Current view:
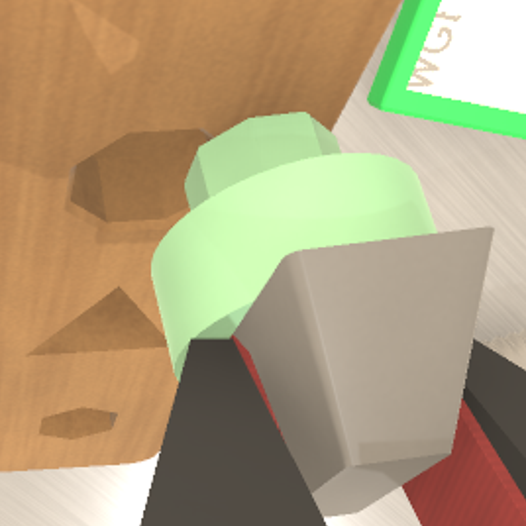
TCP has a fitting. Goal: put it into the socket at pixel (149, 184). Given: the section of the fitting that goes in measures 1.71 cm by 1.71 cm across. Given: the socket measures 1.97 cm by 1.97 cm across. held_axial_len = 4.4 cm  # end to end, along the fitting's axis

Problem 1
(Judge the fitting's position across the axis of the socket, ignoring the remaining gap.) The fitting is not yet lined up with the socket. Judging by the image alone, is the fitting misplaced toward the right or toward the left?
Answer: Toward the right
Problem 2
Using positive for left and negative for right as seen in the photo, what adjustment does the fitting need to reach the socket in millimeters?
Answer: +13 mm
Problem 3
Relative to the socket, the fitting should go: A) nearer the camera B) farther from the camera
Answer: B
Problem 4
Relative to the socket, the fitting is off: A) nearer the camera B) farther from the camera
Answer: A
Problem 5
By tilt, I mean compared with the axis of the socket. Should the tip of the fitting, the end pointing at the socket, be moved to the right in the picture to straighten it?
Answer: Yes
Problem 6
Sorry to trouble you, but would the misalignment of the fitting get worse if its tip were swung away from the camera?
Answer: No
